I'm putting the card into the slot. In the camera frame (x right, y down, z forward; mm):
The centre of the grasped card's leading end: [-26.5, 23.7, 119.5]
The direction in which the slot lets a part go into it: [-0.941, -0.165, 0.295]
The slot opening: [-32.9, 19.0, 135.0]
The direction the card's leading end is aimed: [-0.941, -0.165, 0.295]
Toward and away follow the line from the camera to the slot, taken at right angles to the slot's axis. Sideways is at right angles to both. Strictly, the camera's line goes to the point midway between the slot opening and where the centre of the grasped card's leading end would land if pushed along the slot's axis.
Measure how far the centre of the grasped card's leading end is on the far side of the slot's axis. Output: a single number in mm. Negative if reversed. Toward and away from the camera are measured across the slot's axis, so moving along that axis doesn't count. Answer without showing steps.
-11.6

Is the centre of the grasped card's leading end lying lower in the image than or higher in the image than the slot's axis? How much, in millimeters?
lower, 6.3 mm

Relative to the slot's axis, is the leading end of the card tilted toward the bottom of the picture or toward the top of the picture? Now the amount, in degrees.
0°
